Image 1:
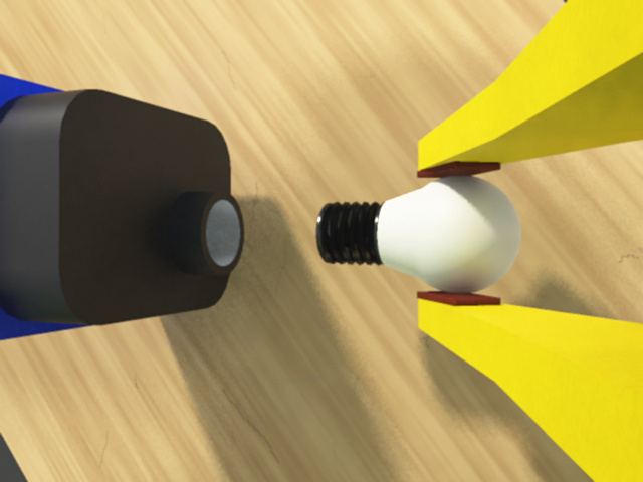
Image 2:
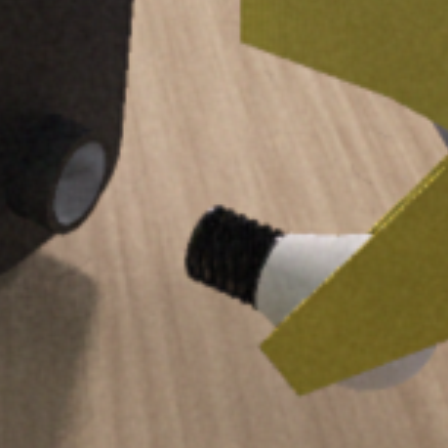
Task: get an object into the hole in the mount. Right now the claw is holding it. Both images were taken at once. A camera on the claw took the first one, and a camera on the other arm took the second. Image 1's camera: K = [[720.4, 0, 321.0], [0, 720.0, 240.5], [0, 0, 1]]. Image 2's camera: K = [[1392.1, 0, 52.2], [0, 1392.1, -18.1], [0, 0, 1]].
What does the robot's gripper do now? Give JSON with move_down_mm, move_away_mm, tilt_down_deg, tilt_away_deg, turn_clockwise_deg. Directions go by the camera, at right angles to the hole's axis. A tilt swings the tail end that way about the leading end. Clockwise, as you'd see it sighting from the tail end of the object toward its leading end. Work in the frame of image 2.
{"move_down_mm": -0.4, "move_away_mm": -0.3, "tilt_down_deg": 0, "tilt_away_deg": 1, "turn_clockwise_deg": 0}
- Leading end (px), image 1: (327, 233)
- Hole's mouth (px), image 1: (223, 233)
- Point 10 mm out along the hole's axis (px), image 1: (261, 232)
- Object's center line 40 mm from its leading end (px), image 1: (512, 234)
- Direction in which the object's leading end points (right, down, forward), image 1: [-0.92, -0.01, 0.40]
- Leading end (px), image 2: (204, 241)
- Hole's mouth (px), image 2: (80, 183)
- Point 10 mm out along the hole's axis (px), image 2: (126, 203)
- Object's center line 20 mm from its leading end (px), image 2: (310, 288)
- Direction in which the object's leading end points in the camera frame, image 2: [-0.80, -0.28, 0.53]
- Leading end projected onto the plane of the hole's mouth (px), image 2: (79, 185)
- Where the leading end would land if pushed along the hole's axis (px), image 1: (224, 233)

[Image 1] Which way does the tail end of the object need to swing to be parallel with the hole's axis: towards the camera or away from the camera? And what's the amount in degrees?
Away, 0.5°

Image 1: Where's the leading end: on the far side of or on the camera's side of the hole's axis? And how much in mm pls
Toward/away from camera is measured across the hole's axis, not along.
Far side, 0.5 mm

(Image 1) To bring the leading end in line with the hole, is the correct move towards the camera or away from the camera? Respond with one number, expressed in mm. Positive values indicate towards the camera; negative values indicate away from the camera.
+0.5
